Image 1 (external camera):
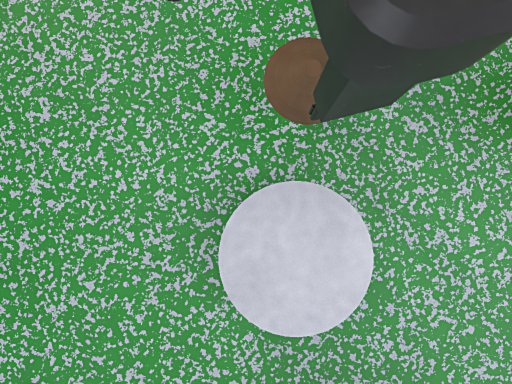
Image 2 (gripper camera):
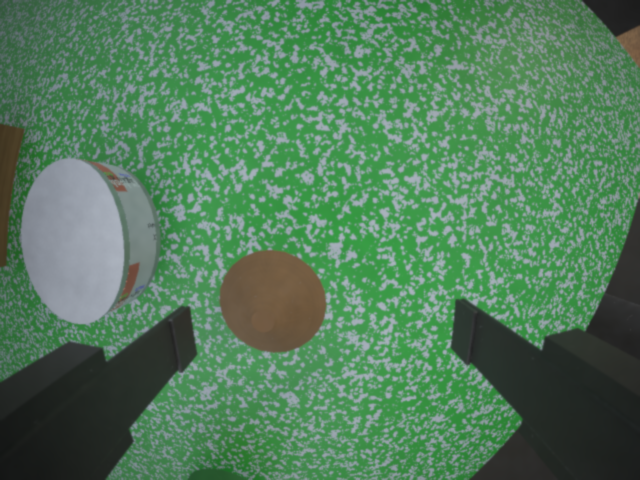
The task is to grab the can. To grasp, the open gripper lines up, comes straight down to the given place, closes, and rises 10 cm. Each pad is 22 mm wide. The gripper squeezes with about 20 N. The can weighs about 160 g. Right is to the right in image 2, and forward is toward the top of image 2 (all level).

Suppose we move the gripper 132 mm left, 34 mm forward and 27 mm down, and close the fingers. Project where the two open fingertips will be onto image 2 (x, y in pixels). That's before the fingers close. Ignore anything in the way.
[37, 242] and [164, 236]

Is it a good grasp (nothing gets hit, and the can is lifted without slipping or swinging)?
Yes

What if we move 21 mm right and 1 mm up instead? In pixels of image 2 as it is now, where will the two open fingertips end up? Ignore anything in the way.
[242, 335] and [496, 320]

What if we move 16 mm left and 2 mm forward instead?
[160, 323] and [416, 322]
